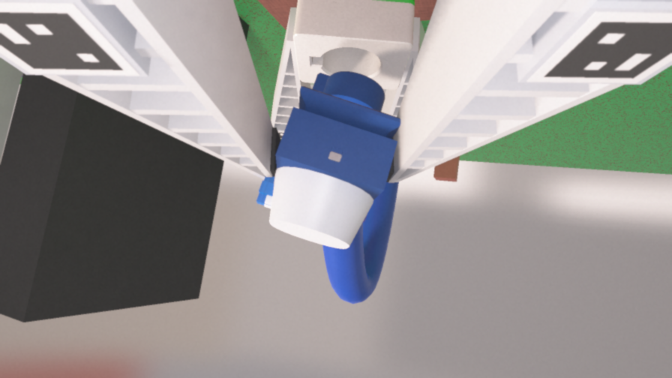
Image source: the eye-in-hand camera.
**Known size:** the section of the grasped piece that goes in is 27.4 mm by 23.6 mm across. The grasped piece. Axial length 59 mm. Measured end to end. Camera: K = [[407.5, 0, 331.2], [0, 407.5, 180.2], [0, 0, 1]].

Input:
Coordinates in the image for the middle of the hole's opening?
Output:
[350, 65]

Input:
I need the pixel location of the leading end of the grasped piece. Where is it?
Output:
[356, 88]

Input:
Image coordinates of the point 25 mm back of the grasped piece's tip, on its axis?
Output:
[337, 146]

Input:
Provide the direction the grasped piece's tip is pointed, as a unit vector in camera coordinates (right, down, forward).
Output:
[0.29, -0.92, 0.26]

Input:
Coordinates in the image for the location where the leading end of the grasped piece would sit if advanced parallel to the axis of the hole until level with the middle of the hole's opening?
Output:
[358, 58]

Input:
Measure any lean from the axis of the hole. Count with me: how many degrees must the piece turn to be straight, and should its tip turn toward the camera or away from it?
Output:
2 degrees, toward the camera.

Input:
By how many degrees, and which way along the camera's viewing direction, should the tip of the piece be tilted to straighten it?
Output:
2° toward the camera

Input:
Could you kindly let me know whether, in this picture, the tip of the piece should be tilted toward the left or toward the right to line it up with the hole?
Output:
The tip should be tilted toward the left.

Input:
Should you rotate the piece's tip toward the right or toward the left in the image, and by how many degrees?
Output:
Toward the left, 12°

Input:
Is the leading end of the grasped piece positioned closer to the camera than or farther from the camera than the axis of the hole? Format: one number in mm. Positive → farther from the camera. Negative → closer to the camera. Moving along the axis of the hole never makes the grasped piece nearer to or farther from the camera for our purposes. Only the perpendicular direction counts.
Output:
-5.6

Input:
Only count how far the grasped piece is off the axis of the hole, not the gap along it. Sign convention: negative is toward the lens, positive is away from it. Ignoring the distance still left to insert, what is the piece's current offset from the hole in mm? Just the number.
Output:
-5.6

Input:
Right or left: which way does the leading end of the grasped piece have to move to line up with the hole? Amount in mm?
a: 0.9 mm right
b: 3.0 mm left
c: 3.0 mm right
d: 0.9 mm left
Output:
b

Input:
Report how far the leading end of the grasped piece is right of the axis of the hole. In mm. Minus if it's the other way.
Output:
3.0

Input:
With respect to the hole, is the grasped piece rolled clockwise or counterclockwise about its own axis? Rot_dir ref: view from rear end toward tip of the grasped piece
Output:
Clockwise

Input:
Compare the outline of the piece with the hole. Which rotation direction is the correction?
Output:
Counterclockwise
